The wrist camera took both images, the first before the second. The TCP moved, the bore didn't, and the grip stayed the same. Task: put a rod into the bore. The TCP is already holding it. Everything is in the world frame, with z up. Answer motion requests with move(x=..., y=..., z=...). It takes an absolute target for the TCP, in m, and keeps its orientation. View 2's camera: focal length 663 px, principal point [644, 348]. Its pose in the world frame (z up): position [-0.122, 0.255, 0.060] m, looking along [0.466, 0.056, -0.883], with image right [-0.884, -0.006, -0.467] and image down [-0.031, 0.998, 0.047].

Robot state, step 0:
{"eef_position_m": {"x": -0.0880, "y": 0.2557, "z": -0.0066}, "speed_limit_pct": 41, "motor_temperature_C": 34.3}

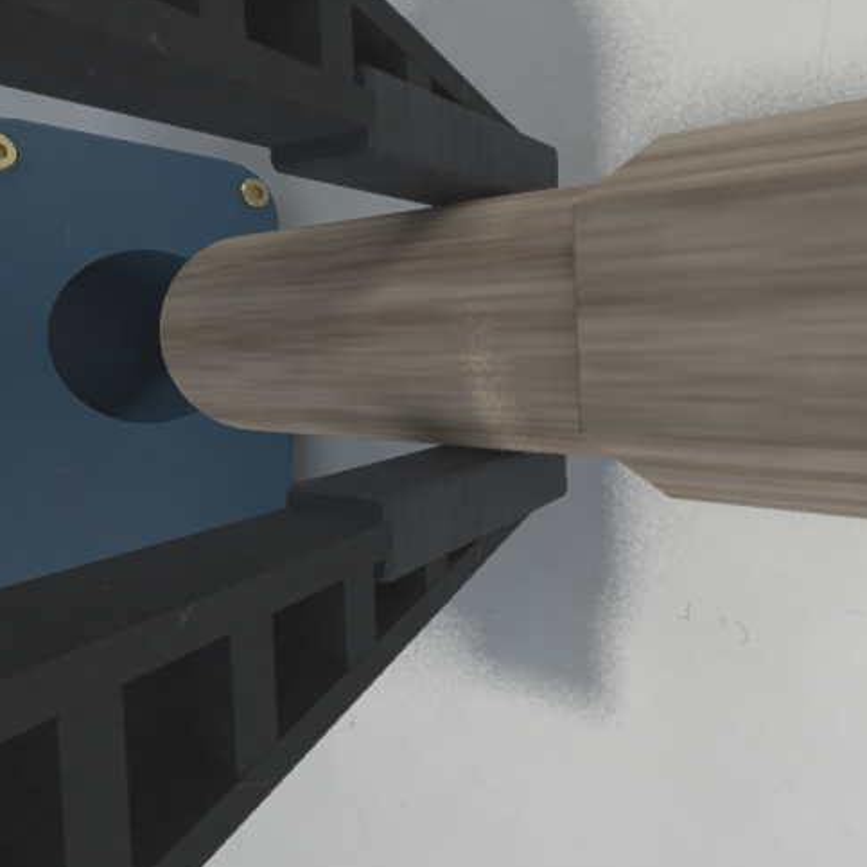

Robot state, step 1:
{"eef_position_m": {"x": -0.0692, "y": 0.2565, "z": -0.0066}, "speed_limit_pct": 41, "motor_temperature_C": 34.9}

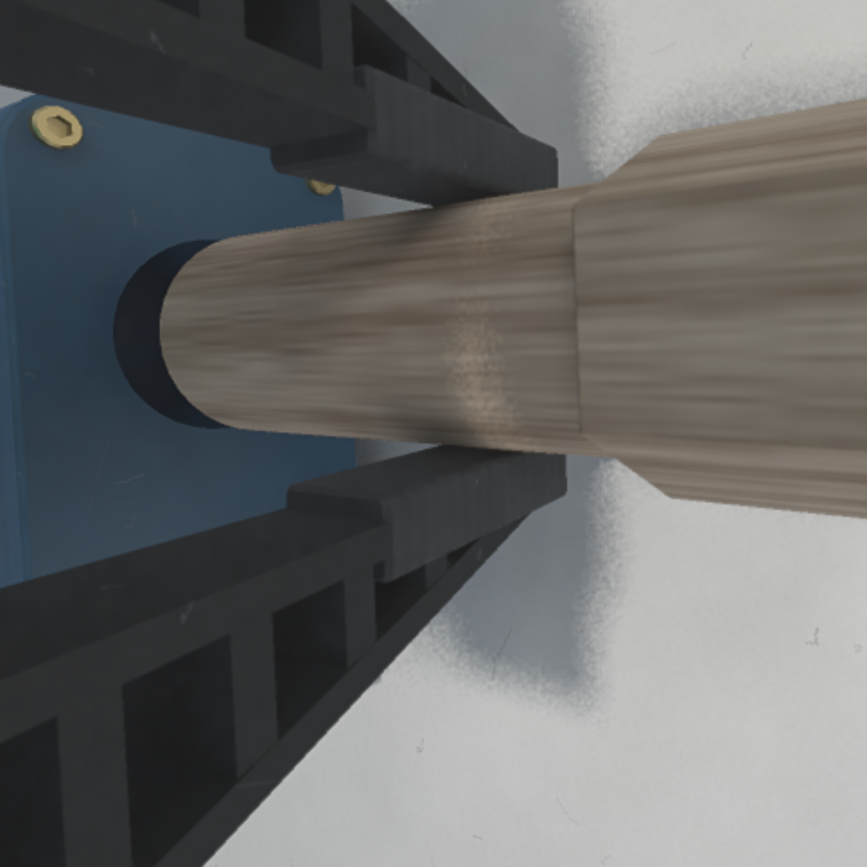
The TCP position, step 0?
{"x": -0.0880, "y": 0.2557, "z": -0.0066}

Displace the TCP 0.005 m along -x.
move(x=-0.0742, y=0.2565, z=-0.0066)
